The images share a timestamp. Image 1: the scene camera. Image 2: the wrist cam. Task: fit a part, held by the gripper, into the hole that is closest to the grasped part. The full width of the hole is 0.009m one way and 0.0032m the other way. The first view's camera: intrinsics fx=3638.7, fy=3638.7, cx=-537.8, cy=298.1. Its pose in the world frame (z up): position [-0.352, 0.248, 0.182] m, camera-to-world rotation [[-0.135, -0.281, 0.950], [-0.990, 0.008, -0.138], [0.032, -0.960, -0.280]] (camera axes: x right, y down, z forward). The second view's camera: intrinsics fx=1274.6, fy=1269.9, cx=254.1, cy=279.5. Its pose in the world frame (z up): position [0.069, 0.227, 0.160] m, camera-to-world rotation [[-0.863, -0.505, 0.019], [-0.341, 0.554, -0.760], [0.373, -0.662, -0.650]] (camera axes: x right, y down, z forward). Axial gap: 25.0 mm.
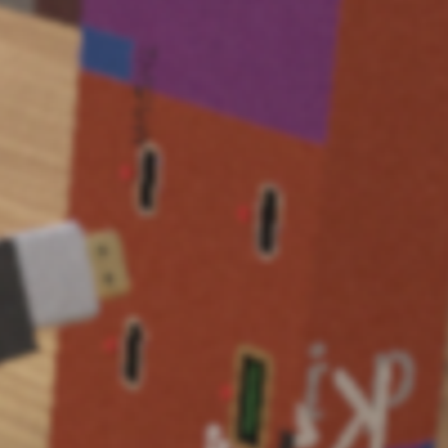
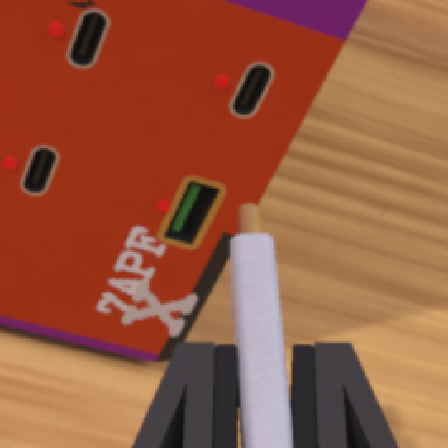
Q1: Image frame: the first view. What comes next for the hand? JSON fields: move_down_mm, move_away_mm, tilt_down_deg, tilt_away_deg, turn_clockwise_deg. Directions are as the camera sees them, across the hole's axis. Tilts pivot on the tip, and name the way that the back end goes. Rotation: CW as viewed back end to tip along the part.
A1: {"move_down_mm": -2.5, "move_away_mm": -0.8, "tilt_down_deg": -3, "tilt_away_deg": 3, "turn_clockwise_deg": 22}
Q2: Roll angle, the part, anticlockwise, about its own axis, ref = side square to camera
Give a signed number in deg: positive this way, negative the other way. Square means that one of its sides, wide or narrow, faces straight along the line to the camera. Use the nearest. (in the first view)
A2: -1
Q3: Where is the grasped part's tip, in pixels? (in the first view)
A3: (118, 262)
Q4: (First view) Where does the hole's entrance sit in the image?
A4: (268, 221)
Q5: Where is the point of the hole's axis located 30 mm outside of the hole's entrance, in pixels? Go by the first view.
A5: (89, 246)
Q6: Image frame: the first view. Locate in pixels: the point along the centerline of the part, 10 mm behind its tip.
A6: (59, 275)
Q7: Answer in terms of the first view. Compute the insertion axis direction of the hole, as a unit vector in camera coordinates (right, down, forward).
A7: [0.86, -0.12, 0.50]
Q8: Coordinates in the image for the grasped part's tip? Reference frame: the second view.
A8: (248, 225)
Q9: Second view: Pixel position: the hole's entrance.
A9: (251, 90)
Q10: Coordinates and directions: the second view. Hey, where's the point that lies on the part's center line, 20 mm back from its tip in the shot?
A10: (258, 348)
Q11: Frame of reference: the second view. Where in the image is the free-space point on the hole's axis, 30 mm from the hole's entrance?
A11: (256, 237)
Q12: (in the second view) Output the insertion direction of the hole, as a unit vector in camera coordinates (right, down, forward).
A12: [-0.02, -0.71, 0.71]
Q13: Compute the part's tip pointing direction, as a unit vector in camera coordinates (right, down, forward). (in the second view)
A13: [-0.06, -0.74, 0.67]
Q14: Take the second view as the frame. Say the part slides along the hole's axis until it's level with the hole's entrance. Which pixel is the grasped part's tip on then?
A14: (245, 104)
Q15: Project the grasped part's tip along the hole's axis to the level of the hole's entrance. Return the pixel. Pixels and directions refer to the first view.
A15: (267, 241)
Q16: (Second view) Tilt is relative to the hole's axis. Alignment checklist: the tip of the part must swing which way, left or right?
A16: right
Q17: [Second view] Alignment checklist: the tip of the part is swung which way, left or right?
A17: left
